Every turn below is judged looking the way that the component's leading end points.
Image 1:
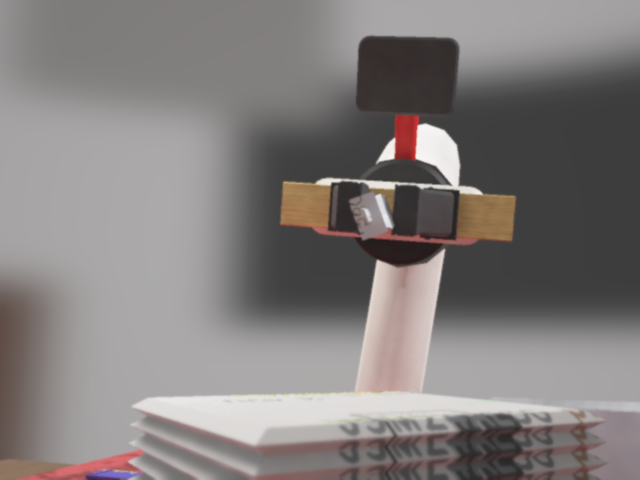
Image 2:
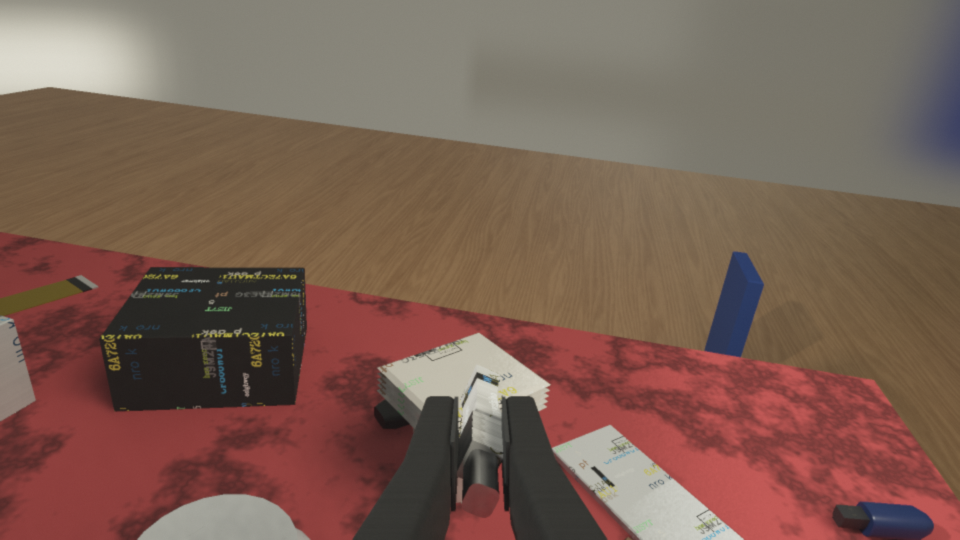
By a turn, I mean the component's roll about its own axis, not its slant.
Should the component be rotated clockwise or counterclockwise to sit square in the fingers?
Counterclockwise
